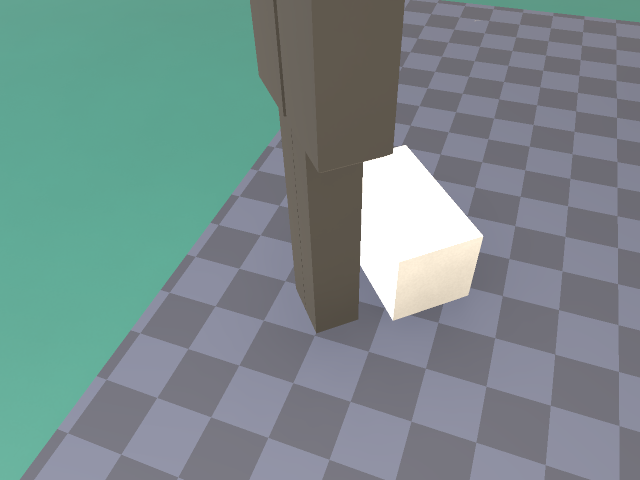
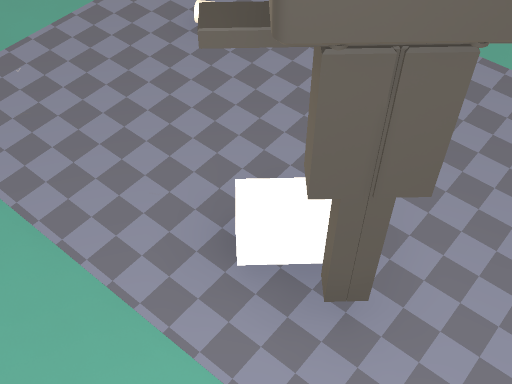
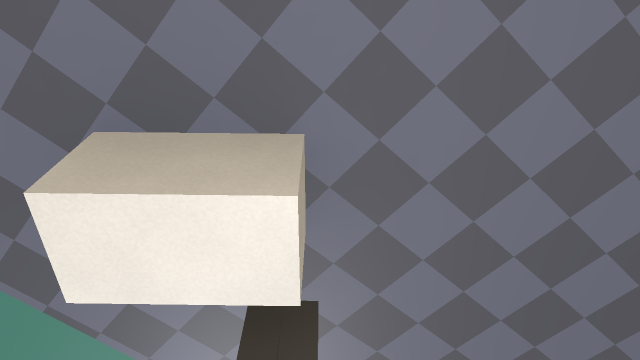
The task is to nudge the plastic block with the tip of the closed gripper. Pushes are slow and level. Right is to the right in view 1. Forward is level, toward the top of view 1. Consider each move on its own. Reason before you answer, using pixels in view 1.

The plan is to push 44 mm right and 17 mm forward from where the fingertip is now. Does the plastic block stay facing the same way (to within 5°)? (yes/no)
Center of mass: (399, 228)
Path: (326, 304) to (462, 261)
Looking along the push, its line passes 20 mm right of the center of mass.
Pushing on the right turns it counterclockwise.
Answer: no

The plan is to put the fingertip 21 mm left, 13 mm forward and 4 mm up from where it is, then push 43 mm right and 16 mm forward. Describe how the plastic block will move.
Center of mass: (399, 228)
Path: (259, 265) to (390, 227)
The line of the push goes through the center of mass.
That leaves almost no lever to turn it.
Answer: It slides along with almost no turn.
